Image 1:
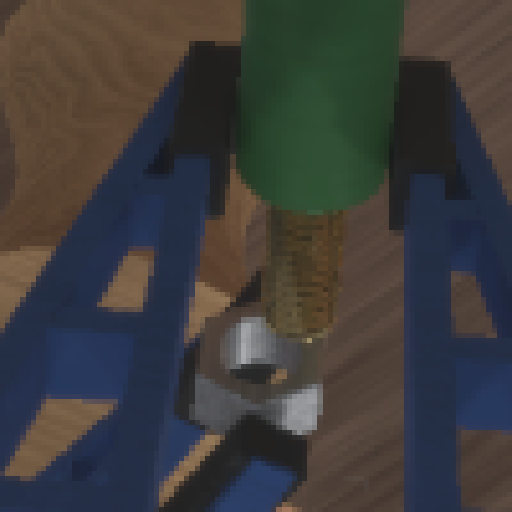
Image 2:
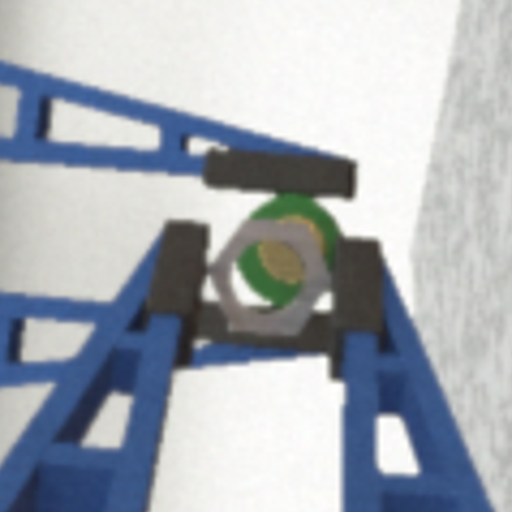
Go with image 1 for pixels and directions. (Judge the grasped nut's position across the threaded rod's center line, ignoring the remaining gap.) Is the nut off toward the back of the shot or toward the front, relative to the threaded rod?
Toward the front
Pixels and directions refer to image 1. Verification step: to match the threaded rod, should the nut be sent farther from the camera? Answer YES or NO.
YES
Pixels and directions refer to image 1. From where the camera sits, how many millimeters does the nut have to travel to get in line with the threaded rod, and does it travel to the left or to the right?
3.5 mm, to the right
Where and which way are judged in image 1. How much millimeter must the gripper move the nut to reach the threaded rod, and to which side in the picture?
3.5 mm to the right
